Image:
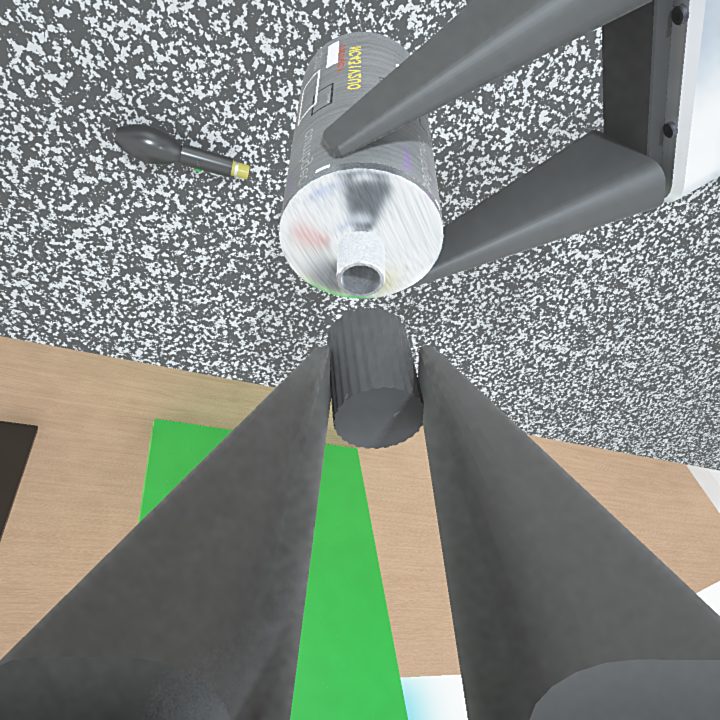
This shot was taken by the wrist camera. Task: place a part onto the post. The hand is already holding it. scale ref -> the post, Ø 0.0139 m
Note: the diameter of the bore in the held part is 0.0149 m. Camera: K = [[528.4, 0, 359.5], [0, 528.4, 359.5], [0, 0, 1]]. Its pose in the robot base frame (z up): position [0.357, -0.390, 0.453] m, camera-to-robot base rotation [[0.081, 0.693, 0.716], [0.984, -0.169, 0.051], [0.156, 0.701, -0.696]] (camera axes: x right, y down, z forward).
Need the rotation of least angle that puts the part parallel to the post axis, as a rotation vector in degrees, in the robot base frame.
[7, 9, 1]
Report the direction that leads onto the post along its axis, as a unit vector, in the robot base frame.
[-0.11, 0.17, -0.98]
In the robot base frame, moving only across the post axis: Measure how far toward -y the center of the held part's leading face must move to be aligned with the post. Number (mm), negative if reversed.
1.7
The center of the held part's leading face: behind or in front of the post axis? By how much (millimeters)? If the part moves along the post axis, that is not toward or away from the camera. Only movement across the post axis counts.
0.0 mm
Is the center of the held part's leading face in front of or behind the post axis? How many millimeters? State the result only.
0.0 mm
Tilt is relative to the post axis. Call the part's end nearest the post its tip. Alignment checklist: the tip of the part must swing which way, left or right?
right
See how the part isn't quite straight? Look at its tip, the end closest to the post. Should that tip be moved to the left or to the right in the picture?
Right
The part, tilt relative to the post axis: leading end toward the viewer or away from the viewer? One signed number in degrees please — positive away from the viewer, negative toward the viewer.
9
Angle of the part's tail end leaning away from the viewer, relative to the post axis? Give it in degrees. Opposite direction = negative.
-9
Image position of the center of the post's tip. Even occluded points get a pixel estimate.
x=360, y=280
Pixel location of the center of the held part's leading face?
x=366, y=338
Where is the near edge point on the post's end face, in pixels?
x=360, y=261
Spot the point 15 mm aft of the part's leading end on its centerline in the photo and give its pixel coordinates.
x=373, y=379
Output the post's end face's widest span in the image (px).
49 px
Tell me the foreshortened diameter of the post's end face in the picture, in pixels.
35 px
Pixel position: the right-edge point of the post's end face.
x=385, y=280
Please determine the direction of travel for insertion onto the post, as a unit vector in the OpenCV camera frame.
[0.01, -0.79, 0.61]
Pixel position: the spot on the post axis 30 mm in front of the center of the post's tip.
x=359, y=364
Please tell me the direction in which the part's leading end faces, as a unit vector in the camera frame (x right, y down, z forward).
[-0.10, -0.68, 0.73]
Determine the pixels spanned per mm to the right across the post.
3.5
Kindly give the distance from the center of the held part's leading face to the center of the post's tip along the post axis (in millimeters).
21.7 mm
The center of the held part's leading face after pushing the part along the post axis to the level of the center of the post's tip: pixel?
x=366, y=280
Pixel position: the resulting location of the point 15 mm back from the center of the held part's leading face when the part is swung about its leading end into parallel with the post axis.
x=366, y=386
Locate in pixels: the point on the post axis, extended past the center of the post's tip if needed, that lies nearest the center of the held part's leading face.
x=360, y=338
